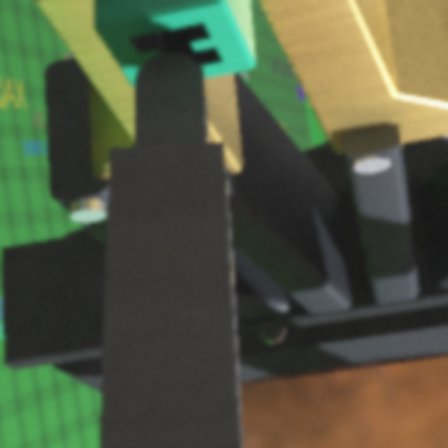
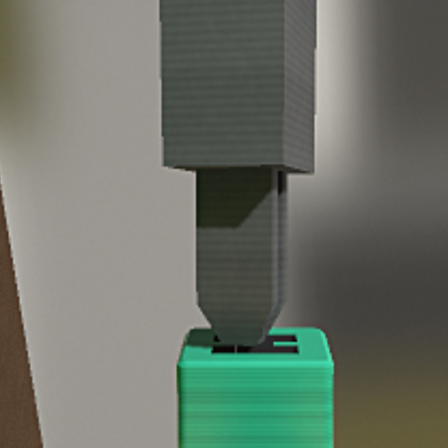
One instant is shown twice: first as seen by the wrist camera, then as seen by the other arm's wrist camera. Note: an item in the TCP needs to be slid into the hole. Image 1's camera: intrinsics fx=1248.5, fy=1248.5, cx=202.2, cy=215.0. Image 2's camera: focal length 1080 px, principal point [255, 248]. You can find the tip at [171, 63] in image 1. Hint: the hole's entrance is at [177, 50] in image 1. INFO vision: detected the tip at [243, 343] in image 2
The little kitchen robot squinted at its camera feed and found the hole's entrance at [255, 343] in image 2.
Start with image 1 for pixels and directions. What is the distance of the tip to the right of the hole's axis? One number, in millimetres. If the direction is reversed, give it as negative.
-0.5
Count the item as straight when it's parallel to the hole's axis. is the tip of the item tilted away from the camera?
yes
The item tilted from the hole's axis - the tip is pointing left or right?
Right
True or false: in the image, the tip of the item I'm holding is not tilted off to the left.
True
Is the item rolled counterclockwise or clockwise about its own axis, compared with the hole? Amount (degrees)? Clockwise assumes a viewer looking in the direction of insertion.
Clockwise, 13°
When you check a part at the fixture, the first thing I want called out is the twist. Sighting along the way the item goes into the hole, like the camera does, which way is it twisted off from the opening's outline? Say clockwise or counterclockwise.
clockwise
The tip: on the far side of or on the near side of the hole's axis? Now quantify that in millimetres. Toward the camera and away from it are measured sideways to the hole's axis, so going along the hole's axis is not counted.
Far side, 1.6 mm
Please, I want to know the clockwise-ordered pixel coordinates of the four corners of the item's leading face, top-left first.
[155, 54], [185, 52], [187, 71], [158, 73]
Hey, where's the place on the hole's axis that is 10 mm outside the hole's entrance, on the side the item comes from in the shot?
[183, 153]
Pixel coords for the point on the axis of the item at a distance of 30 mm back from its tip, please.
[176, 380]
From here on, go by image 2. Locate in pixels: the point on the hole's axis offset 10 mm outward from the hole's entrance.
[255, 215]
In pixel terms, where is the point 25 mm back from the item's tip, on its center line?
[243, 14]
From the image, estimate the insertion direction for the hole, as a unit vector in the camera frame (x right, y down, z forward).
[0.00, 0.99, 0.14]
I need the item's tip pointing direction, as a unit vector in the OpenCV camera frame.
[0.00, 1.00, 0.02]
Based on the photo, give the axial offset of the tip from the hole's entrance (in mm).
0.3 mm
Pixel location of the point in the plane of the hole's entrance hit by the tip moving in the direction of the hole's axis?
[243, 347]
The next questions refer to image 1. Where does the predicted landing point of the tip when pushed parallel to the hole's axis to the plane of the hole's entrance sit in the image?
[171, 60]
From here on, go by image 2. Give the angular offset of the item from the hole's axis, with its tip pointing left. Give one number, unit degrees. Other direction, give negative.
0
